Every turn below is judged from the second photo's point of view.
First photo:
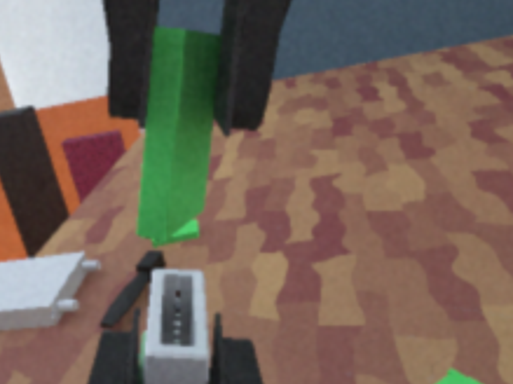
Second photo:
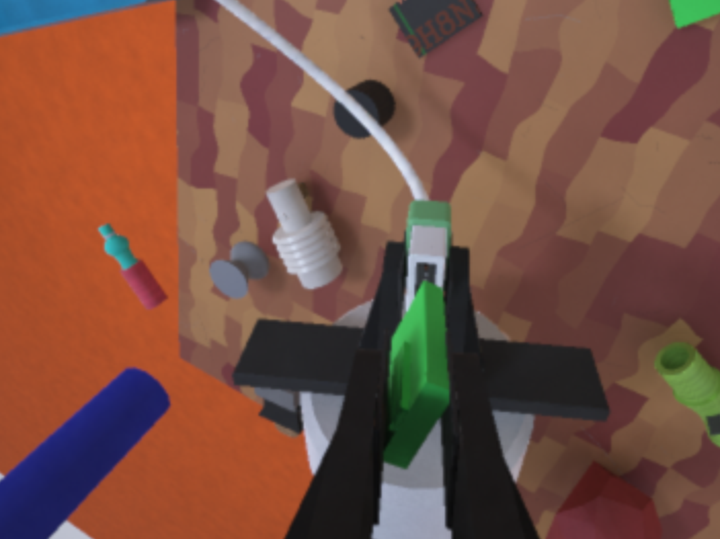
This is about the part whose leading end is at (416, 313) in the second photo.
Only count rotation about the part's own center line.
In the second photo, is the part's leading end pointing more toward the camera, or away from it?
away

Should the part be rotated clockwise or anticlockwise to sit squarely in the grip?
anticlockwise
